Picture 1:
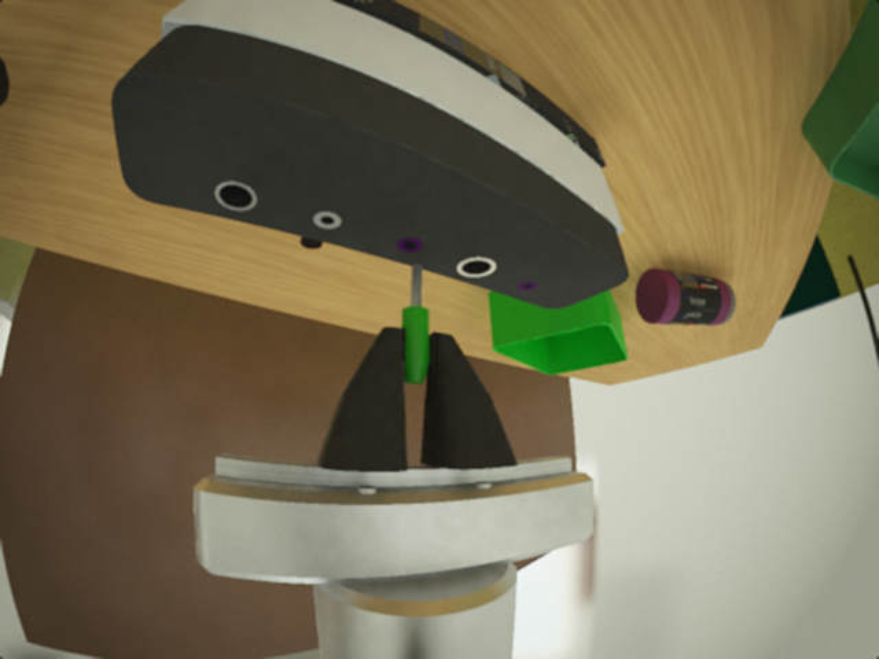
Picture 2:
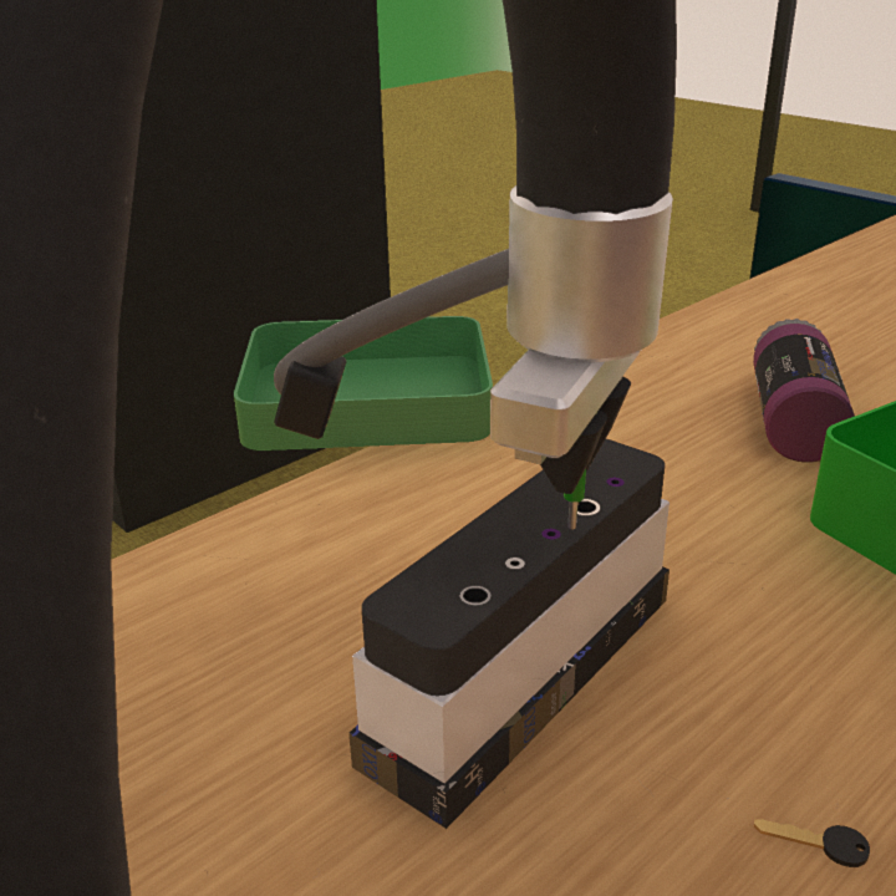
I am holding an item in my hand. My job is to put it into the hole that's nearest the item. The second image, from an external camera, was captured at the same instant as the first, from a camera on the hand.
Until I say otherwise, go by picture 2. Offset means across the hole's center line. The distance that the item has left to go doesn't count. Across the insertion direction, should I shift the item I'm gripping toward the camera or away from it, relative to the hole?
I should shift it toward the camera.
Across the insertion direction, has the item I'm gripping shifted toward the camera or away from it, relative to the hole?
It has shifted away from the camera.
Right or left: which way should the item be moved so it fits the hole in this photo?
left
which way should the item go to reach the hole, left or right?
left
